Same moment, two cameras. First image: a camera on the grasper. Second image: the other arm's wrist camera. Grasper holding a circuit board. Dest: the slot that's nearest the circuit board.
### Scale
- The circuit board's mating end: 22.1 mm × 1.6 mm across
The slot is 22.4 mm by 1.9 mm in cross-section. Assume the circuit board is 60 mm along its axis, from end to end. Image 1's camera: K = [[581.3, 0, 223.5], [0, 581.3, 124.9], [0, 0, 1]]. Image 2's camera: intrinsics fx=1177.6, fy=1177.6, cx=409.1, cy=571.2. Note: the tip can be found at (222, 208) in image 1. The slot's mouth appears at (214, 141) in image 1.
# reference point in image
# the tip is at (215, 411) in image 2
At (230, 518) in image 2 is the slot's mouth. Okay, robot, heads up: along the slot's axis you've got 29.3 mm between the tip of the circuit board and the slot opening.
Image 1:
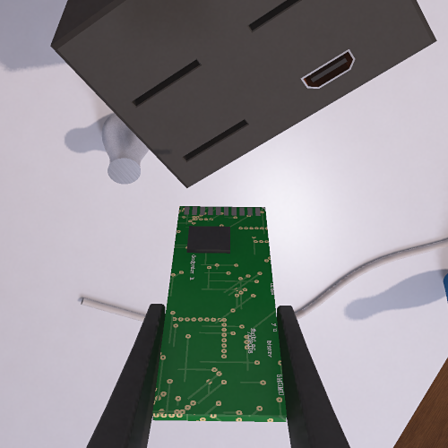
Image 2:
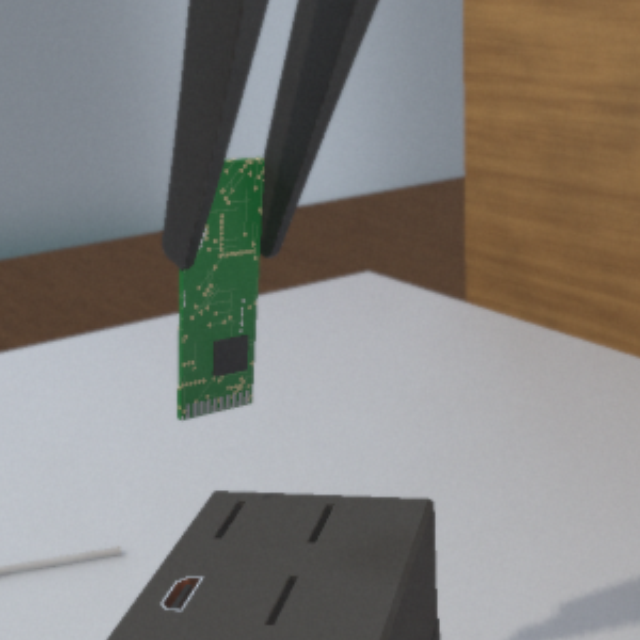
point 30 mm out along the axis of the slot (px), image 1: (223, 207)
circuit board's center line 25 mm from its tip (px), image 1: (221, 274)
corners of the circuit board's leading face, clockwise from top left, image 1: (179, 205), (265, 206), (265, 211), (179, 210)
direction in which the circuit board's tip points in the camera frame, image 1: [0.01, -0.45, 0.89]
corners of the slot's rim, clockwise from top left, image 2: (238, 500), (245, 500), (220, 538), (213, 538)
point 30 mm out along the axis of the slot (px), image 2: (217, 409)
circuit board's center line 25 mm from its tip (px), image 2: (218, 313)
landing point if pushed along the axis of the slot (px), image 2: (228, 517)
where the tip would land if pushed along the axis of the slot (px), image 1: (214, 143)
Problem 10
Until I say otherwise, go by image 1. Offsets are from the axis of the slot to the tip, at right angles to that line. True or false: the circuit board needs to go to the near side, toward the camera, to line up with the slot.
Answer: True
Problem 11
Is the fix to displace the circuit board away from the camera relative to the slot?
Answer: No
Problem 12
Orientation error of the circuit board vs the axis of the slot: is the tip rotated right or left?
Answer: right
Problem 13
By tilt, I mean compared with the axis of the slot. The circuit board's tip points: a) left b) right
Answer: b
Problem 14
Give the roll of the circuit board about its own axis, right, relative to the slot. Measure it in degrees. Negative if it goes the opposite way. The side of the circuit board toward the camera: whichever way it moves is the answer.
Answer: +35
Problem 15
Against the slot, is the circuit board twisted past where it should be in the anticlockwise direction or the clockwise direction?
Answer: clockwise
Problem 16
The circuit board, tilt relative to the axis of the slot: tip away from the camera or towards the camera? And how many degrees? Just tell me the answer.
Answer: 7 degrees away
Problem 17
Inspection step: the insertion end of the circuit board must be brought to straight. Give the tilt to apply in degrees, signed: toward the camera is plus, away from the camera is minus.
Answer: 7°
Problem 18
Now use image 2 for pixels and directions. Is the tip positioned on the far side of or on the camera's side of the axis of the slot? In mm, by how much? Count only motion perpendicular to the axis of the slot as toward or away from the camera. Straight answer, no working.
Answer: 0.8 mm to the far side
